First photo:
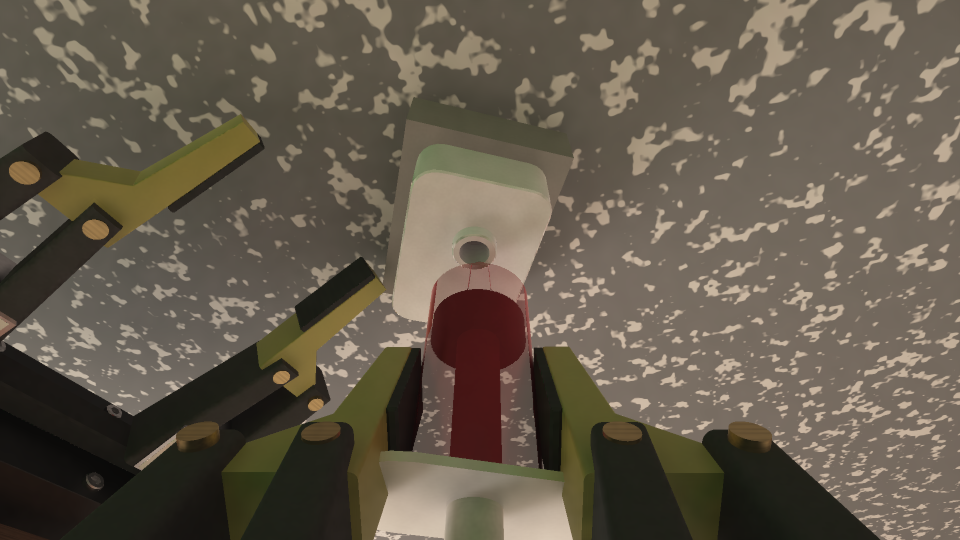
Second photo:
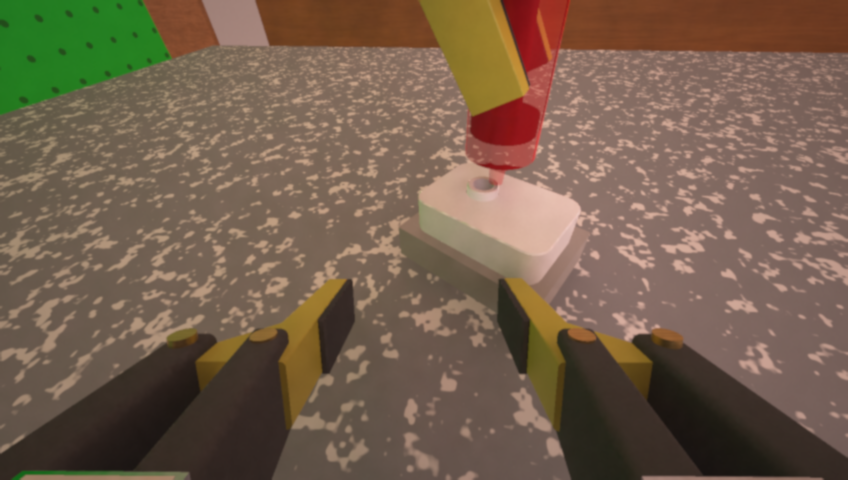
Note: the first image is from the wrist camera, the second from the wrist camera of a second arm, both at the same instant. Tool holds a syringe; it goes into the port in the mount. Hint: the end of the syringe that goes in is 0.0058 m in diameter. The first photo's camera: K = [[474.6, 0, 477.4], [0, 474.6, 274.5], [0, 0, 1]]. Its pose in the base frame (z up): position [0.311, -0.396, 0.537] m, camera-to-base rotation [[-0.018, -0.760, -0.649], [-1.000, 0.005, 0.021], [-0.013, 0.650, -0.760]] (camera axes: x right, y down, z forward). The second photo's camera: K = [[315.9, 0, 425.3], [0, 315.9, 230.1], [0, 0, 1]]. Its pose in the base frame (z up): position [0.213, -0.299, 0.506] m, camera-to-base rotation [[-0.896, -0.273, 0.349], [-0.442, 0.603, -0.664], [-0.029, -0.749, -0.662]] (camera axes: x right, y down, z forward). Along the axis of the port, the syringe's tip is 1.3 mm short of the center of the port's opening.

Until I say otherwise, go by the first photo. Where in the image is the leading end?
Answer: (479, 268)

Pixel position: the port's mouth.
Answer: (474, 253)

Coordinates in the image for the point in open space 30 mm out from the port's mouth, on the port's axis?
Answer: (471, 345)

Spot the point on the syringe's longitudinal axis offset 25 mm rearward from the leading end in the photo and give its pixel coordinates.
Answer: (478, 344)

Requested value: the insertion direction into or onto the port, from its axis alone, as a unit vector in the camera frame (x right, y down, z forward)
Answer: [0.01, -0.65, 0.76]

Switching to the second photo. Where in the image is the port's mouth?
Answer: (483, 184)

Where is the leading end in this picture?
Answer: (495, 181)

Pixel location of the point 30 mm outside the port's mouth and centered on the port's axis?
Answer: (492, 97)

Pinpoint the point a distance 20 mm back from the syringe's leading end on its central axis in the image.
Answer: (503, 126)

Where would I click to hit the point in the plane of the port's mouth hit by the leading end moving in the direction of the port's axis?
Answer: (495, 184)

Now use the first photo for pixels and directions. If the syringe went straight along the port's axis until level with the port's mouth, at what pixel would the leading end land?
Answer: (479, 265)

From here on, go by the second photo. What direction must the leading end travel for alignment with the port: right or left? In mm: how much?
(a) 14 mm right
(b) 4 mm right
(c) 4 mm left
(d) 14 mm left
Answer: c

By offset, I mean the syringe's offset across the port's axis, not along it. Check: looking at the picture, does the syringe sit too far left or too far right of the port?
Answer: Too far right
